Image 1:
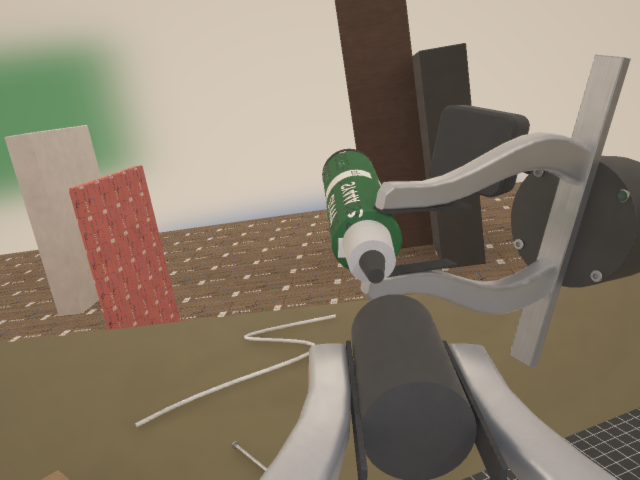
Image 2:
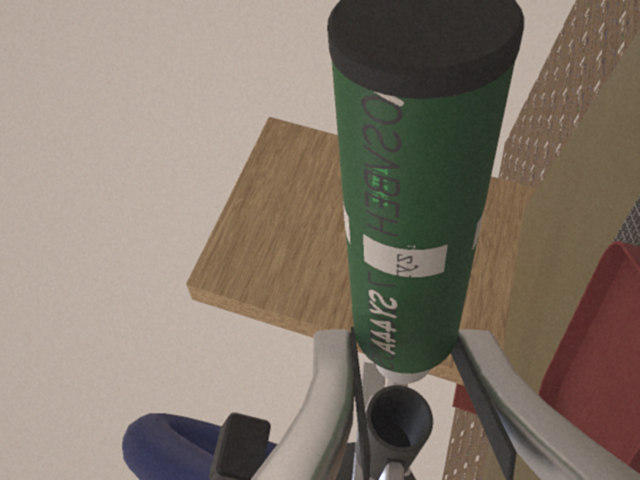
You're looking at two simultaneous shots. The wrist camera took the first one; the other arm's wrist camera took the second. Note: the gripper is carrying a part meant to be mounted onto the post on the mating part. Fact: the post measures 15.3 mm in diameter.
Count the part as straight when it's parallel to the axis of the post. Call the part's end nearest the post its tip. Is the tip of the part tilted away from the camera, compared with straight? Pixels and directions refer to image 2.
No
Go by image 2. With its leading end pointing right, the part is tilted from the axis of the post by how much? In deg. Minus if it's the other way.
7
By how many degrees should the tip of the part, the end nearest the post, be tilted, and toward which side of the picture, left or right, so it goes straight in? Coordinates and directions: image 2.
7° to the left
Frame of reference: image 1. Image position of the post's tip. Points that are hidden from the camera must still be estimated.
[376, 276]
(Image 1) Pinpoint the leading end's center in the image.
[392, 332]
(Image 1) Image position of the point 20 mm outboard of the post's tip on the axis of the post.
[386, 315]
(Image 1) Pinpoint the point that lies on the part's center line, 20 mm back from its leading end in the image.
[404, 378]
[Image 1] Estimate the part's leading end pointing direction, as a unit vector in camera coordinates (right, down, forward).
[0.01, -0.29, 0.96]
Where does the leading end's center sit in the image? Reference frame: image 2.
[399, 417]
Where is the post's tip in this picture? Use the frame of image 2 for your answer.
[402, 373]
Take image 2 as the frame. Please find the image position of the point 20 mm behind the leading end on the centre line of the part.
[390, 437]
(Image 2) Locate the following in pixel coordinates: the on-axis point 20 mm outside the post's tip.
[400, 405]
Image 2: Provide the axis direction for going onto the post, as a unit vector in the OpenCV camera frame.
[-0.09, -0.63, -0.77]
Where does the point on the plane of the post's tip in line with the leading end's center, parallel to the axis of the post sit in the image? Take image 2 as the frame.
[402, 374]
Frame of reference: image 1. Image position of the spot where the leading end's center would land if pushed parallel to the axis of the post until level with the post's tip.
[377, 276]
